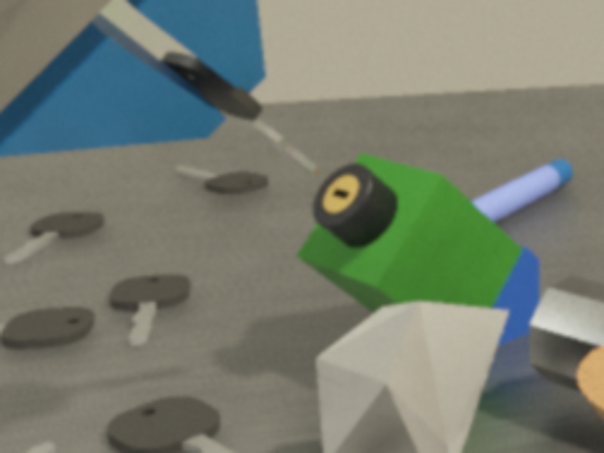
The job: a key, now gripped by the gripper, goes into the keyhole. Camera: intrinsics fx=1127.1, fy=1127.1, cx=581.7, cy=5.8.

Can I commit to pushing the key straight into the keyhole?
Yes. It's lined up and straight, so slide it straight in.
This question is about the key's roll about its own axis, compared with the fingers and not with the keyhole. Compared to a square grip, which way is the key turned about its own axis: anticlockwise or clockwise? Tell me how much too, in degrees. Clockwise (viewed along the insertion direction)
Hard to tell from this view: somewhere between 20.0 deg clockwise and 23.0 deg anticlockwise. A closer look or another angle would help.
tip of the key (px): (316, 172)
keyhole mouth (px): (341, 193)
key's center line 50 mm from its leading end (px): (195, 73)
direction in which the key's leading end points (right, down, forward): [0.47, 0.61, 0.64]
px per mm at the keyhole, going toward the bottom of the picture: 3.5
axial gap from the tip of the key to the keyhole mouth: 11.8 mm
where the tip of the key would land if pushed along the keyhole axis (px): (341, 193)
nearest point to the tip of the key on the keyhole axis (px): (316, 173)
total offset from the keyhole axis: 0.1 mm
